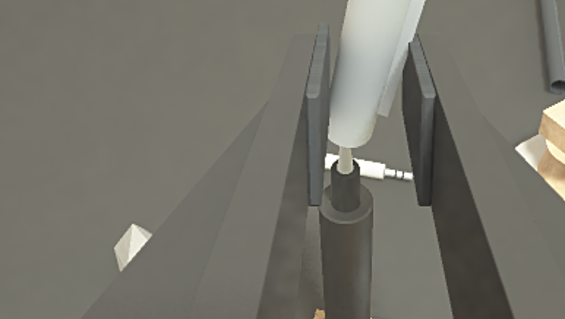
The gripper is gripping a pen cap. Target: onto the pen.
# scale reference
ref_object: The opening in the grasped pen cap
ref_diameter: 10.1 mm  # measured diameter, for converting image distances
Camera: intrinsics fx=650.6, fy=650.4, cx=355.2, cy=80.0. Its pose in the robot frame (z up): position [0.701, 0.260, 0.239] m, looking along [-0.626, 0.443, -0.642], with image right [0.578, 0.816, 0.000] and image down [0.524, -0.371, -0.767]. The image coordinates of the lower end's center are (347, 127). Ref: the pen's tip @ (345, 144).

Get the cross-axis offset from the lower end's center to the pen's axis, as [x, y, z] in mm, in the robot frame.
[-4.4, 2.1, 0.0]
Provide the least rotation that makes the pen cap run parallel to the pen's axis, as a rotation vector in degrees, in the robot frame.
[3, -12, 0]
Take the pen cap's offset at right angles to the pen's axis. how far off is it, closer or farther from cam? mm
closer, 4.8 mm
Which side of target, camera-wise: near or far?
Near.
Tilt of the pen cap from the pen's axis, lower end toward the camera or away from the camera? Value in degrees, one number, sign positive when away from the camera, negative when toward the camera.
8.8
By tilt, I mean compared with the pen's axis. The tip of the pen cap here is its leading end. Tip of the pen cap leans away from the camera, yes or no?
Yes
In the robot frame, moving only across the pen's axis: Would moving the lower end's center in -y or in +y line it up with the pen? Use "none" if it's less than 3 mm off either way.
none
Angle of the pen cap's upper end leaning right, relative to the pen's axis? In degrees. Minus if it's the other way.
9.1
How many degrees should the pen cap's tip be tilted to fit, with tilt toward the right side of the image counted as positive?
9.1°
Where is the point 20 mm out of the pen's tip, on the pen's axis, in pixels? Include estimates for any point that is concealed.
(344, 85)
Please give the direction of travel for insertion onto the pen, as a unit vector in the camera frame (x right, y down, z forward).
[0.00, 0.77, 0.64]
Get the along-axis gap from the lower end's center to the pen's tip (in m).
0.0106 m
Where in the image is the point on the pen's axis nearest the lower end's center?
(344, 114)
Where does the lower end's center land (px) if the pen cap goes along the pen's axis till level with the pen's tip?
(348, 158)
